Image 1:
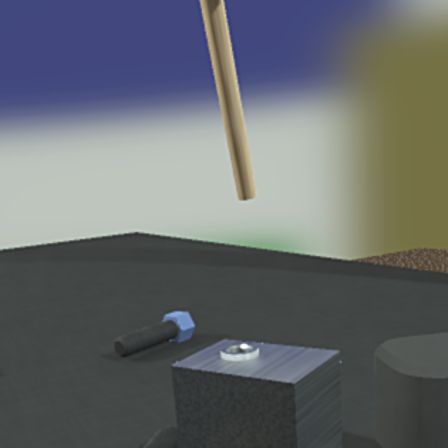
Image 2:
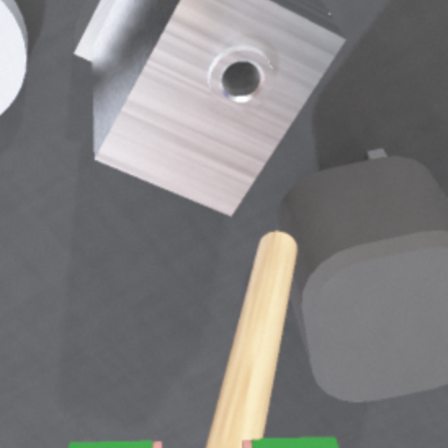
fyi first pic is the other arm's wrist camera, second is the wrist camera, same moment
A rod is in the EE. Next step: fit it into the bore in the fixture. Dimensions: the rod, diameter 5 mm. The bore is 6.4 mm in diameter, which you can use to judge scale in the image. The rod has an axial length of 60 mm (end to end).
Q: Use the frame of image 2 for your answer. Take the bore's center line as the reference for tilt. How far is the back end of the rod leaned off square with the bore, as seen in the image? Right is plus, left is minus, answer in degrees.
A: -13.5°
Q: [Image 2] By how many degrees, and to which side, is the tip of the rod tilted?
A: 13.5° to the right
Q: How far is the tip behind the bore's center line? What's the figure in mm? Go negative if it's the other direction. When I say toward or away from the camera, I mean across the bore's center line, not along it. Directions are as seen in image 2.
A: +4.4
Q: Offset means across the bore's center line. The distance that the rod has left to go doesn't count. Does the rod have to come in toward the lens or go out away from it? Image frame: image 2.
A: in
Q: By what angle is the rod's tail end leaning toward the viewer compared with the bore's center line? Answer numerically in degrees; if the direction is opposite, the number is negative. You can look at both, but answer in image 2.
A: +10.8
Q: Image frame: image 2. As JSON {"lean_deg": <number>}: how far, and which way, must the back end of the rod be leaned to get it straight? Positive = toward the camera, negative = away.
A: {"lean_deg": -10.8}
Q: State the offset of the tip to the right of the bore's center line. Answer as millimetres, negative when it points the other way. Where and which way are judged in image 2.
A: -2.5
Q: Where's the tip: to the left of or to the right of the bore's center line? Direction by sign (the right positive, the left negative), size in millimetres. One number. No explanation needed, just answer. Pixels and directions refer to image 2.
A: -2.5
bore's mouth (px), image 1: (239, 348)
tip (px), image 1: (247, 196)
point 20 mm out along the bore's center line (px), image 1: (234, 277)
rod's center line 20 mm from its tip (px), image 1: (232, 116)
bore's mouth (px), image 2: (241, 80)
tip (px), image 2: (277, 248)
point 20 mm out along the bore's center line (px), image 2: (261, 138)
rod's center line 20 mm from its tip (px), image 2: (258, 334)
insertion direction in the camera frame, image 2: [-0.08, -0.56, 0.82]
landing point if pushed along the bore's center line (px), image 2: (234, 108)
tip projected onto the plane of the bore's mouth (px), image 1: (257, 349)
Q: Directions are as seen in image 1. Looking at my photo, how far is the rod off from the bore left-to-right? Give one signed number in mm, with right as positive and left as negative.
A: +4.9 mm
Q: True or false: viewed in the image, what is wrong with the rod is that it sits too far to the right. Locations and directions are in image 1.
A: True
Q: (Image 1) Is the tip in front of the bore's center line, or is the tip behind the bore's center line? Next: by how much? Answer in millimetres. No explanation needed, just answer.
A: 1.3 mm in front
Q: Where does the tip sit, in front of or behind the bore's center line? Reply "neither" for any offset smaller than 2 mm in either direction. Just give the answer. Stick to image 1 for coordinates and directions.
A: neither
